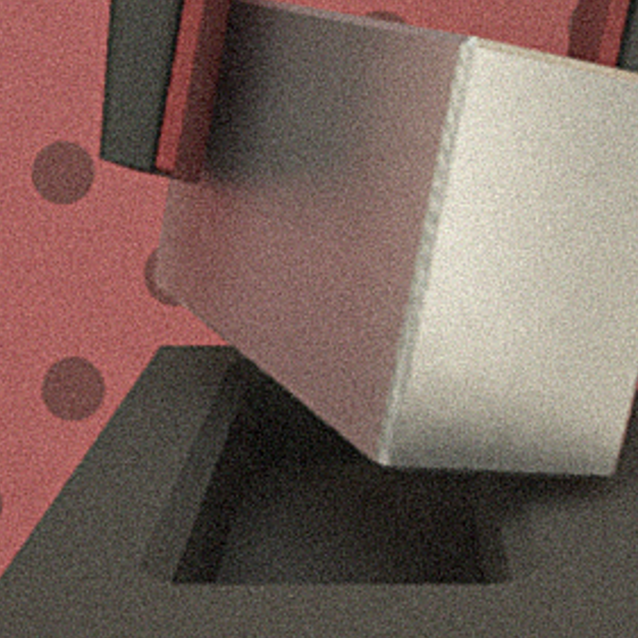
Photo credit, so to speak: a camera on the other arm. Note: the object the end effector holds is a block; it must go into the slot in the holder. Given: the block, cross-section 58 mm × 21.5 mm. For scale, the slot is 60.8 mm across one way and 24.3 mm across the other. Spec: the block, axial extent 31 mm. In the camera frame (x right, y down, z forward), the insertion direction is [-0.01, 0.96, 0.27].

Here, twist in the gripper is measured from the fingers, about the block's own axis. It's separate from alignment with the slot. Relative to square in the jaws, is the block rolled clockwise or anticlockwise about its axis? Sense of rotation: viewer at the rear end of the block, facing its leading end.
anticlockwise
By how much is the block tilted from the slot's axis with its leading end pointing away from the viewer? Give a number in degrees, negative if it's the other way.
-0.7
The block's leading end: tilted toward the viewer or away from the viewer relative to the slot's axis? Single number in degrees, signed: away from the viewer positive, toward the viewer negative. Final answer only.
-0.7
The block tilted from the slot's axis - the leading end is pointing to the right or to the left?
left
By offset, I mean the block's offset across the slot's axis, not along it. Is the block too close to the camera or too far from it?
Too far
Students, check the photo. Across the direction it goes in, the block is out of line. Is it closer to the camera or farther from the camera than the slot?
Farther
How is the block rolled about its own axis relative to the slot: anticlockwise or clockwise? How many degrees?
25.6° anticlockwise
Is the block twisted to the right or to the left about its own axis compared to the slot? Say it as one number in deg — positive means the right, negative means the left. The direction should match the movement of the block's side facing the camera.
+25.6
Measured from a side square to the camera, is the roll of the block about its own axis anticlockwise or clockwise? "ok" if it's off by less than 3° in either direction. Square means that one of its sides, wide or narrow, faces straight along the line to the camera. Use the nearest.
anticlockwise
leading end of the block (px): [349, 368]
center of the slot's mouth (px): [351, 442]
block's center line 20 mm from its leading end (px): [391, 155]
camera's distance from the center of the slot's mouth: 12.4 cm
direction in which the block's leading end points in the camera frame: [-0.20, 0.95, 0.24]
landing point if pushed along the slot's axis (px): [349, 423]
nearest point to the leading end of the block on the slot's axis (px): [351, 384]
